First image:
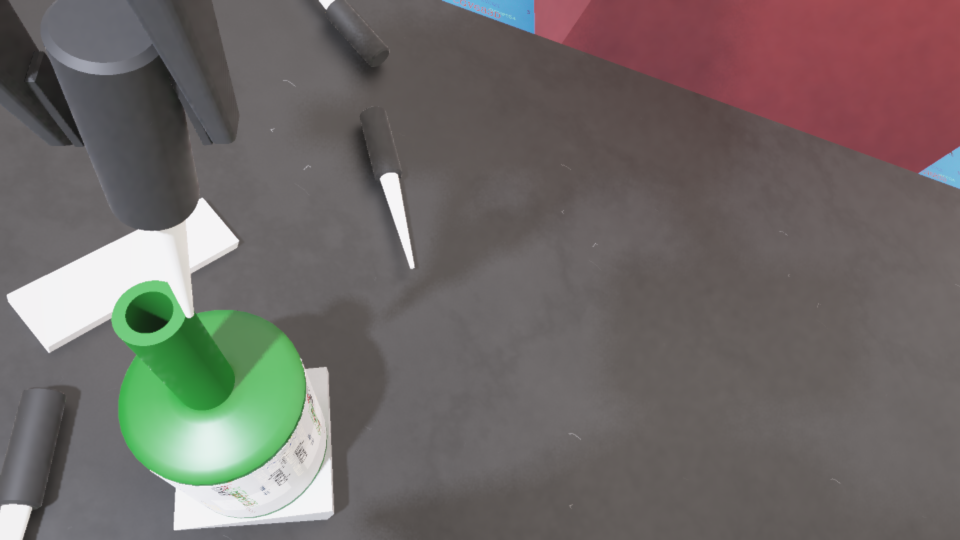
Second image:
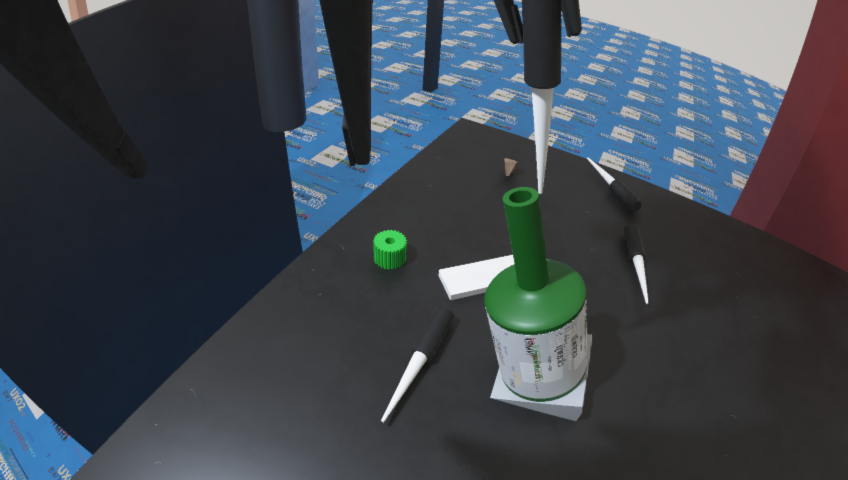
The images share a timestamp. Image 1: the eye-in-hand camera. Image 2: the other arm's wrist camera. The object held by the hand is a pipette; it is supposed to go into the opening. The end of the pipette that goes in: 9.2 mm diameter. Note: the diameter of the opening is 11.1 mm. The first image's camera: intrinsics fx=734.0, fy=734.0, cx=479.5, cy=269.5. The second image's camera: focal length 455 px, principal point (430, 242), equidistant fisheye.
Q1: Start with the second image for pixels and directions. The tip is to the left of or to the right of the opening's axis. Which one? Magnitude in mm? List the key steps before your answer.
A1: Tip at (540, 192), opening at (520, 196)
Gap along the axis ≈ 4.0 mm
Pushed straight in, it lands at (541, 199)
Its miss has a component of 20.1 px right
Scale that way ≈ 2.13 px/mm
Offset = 20.1 / 2.13 = 9.4 mm
So: 9.4 mm right

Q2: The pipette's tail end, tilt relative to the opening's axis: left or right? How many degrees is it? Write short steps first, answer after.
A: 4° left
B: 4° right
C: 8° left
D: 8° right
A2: Tip at (540, 192)
50 mm back along its center line: (542, 89)
If it were straight, that would be at (524, 88)
The difference has a component of 17.5 px right
At about 2.47 px/mm, that's 17.5 / 2.47 = 7.1 mm
Its tail end leans asin(7.1 / 50) = 8° that way, so its tip points left
So: D

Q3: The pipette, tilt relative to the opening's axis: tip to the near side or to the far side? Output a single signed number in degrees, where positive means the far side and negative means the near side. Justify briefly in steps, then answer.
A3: Tip at (540, 192)
50 mm back along its center line: (542, 89)
If it were straight, that would be at (524, 88)
The difference has a component of 2.4 px to the near side
At about 0.79 px/mm, that's 2.4 / 0.79 = 3.0 mm
Its tail end leans asin(3.0 / 50) = 3° that way, so its tip points to the far side
So: 3

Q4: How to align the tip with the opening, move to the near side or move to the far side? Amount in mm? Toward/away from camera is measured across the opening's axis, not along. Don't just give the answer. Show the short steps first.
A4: The second image: tip at (540, 192), opening at (520, 196)
The first image: tip at (189, 313), opening at (149, 312)
Let g be the gap along the axis, d the offset away from the second image's camera, and s the offset to the right in the second image
s ≈ 9.4 mm
In the second image it looks 0.4 mm out along the axis: 0.85 g + 0.52 d - 0.01 s = 0.4
In the first image it looks -5.5 mm out along the axis: 0.5 g + 0.8 d - 0.33 s = -5.5
Solving: g = 3.9 mm, d = -5.4 mm
So: 5.4 mm to the far side

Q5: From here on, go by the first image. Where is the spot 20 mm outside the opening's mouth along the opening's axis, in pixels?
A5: (119, 274)

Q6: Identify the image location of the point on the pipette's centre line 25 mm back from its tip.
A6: (175, 267)

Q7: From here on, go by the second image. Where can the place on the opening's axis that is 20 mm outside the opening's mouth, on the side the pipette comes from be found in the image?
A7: (514, 159)

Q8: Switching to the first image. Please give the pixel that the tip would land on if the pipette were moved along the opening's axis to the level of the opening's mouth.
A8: (194, 320)
